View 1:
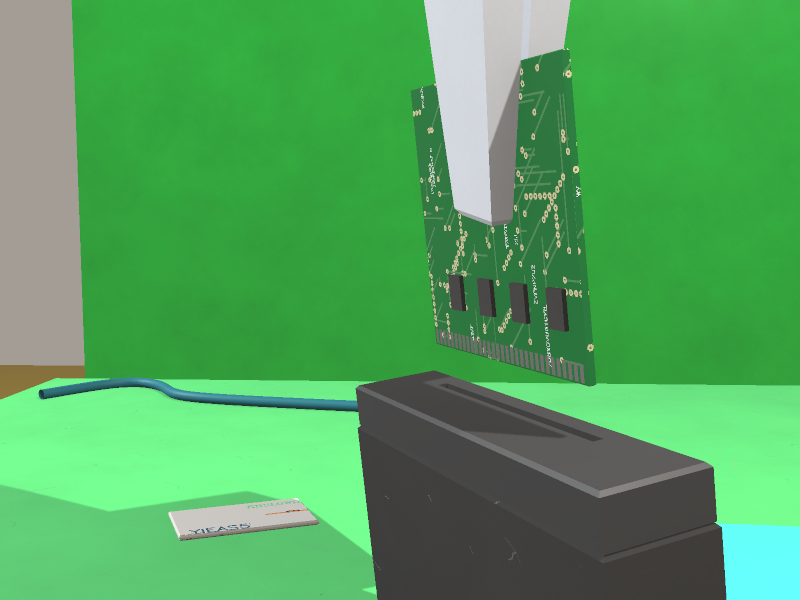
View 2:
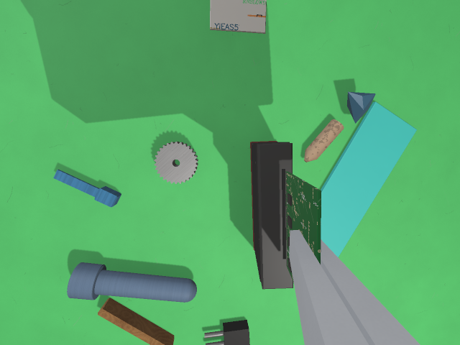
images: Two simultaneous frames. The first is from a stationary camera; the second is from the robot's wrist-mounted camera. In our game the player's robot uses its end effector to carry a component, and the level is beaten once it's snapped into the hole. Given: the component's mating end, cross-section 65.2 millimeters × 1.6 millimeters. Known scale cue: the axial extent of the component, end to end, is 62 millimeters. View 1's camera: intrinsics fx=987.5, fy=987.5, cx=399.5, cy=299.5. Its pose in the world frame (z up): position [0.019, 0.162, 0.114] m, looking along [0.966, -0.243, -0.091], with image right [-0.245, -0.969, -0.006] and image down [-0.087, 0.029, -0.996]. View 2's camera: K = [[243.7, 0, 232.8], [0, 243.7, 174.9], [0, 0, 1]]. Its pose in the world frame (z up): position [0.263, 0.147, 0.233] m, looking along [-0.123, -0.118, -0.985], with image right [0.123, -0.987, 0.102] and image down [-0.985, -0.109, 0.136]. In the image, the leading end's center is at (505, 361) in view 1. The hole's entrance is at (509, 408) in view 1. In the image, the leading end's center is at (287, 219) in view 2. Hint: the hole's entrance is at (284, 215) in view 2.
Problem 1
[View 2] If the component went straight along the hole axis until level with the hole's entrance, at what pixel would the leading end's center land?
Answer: (284, 215)
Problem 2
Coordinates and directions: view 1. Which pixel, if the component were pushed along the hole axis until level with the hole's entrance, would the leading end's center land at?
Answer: (509, 408)
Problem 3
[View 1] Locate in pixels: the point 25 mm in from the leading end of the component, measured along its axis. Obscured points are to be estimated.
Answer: (494, 247)
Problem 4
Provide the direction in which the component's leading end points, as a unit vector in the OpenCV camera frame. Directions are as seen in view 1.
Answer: [0.10, 0.99, 0.13]
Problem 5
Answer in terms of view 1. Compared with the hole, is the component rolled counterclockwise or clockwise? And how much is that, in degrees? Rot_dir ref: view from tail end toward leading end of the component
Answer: 0 degrees
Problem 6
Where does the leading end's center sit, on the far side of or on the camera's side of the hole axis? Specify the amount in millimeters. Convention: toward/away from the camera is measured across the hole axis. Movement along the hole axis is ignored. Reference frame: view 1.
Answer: 0.0 mm
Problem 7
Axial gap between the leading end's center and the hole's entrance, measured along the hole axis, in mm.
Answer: 10.3 mm
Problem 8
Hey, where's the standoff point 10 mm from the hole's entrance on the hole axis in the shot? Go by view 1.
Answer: (505, 363)
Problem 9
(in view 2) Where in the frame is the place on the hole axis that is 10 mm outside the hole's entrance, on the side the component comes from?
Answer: (287, 219)
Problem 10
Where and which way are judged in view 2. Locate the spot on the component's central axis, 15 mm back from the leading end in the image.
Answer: (292, 227)
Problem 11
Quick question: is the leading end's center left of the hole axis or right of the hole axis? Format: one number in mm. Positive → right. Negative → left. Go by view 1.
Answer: 0.0
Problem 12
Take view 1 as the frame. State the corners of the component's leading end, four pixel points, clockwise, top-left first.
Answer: (438, 344), (444, 343), (592, 384), (585, 385)
